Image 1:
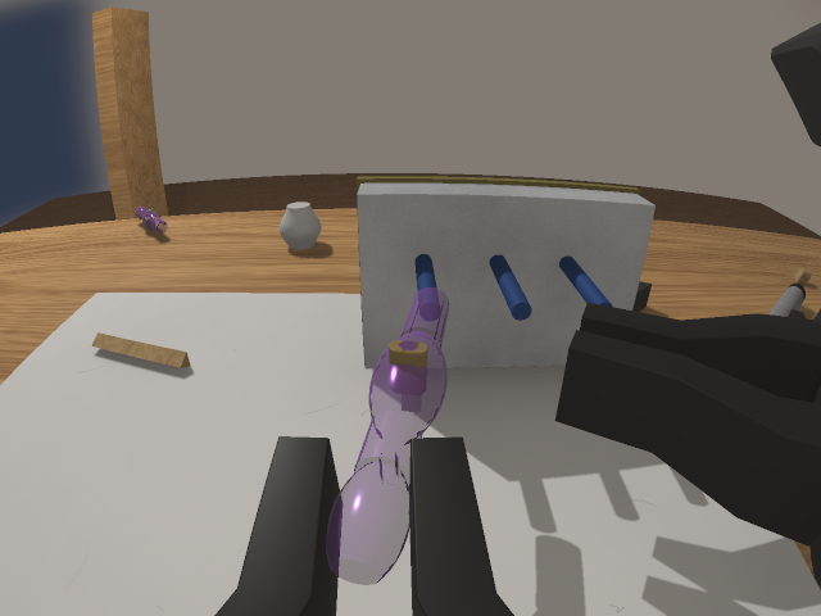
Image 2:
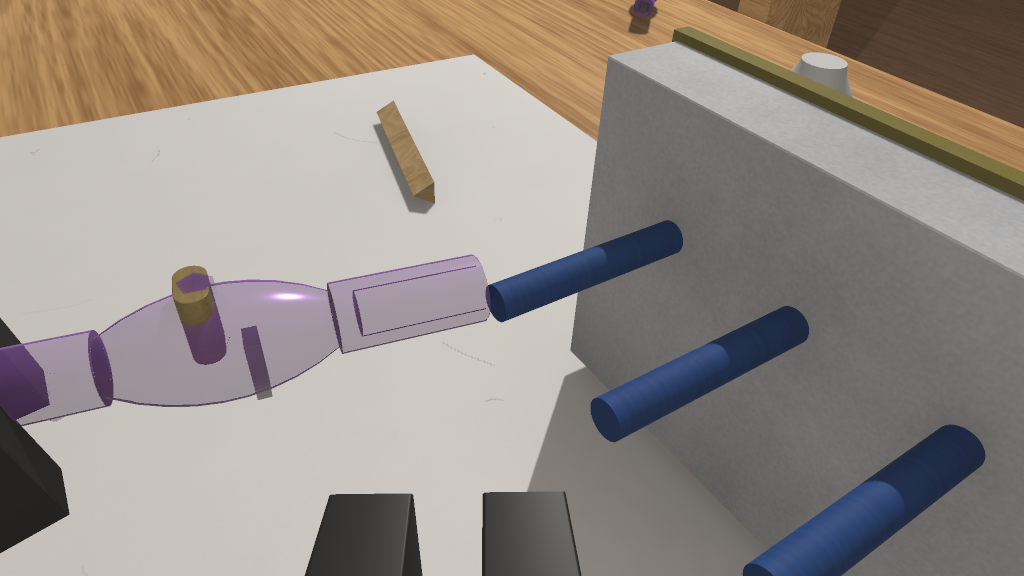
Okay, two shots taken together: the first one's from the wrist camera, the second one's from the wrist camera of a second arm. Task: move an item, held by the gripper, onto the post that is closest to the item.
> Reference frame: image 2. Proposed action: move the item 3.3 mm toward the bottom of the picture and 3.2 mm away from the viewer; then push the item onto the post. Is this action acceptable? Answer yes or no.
No. Swing the item's back end 8° toward the bottom of the picture and 8° toward the viewer, pivoting on its leading end. Then make that move, and push it straight on.
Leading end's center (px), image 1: [431, 303]
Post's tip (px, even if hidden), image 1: [430, 312]
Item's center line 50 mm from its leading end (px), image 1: [399, 419]
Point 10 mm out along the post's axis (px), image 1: [432, 329]
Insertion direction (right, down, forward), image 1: [-0.03, -0.48, 0.88]
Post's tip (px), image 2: [495, 303]
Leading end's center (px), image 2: [479, 287]
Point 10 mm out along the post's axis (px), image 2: [441, 324]
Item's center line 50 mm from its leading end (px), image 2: [129, 362]
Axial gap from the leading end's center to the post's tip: 3.1 mm
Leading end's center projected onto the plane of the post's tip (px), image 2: [496, 281]
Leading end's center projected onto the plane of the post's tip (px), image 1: [430, 298]
